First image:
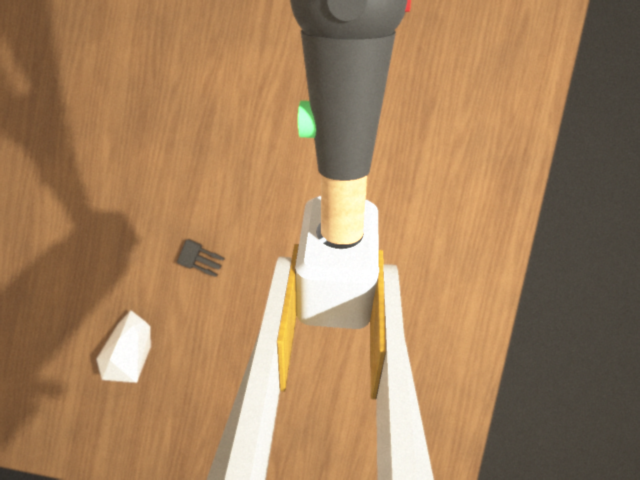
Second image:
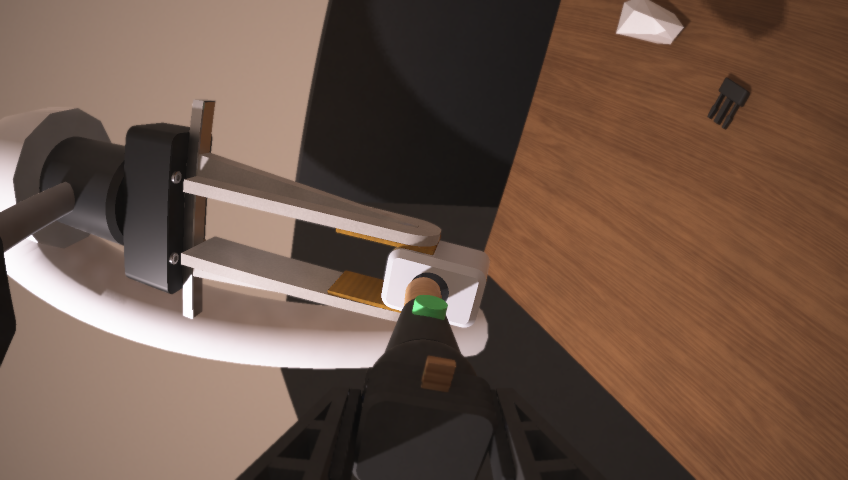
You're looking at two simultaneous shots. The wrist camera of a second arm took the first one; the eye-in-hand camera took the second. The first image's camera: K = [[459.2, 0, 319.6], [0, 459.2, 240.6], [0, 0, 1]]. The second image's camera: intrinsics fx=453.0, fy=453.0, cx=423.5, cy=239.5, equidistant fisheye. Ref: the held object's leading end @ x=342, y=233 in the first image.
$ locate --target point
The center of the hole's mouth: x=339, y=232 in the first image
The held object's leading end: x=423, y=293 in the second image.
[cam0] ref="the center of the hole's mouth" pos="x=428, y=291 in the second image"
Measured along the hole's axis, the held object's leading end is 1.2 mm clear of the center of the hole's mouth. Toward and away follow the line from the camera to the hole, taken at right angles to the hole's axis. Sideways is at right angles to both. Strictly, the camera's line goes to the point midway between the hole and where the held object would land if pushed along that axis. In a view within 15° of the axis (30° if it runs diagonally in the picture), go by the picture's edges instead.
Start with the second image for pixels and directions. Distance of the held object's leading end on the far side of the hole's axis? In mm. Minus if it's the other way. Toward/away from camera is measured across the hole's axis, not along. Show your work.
The second image: tip at x=423, y=293, hole at x=428, y=291
The first image: tip at x=342, y=233, hole at x=339, y=232
Let g be the gap along the axis, d the offset away from the second image's camera, and s the offset to the right in the second image
s ≈ -1.4 mm
In the second image it looks 1.4 mm out along the axis: 0.41 g + 0.91 d + 0.01 s = 1.4
In the first image it looks -0.2 mm out along the axis: 0.73 g - 0.16 d + 0.66 s = -0.2
Solving: g = 1.2 mm, d = 1.0 mm
Answer: 1.0

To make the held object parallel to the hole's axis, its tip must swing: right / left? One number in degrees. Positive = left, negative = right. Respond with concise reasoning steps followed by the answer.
Tip at x=423, y=293
50 mm back along its center line: x=422, y=375
If it were straight, that would be at x=380, y=372
The difference has a component of 38.7 px right
At about 4.36 px/mm, that's 38.7 / 4.36 = 8.9 mm
Its back end leans asin(8.9 / 50) = 10° that way, so its tip points left
Answer: -10

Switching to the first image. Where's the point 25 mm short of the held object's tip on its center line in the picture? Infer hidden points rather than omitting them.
x=344, y=147

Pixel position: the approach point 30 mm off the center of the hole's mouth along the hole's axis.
x=346, y=139

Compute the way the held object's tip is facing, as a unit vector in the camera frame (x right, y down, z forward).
[0.00, 0.84, 0.55]

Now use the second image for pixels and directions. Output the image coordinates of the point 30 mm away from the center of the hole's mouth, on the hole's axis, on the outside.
x=408, y=331

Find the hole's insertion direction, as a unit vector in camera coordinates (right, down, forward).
[0.20, -0.26, 0.95]

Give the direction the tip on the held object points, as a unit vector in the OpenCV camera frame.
[0.00, -0.27, 0.96]

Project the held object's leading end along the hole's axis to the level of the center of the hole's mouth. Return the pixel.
x=423, y=291

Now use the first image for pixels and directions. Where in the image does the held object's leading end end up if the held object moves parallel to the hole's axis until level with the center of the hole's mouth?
x=341, y=236

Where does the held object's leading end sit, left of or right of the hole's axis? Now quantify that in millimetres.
0.6 mm right

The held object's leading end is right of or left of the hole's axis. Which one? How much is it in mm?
0.6 mm right
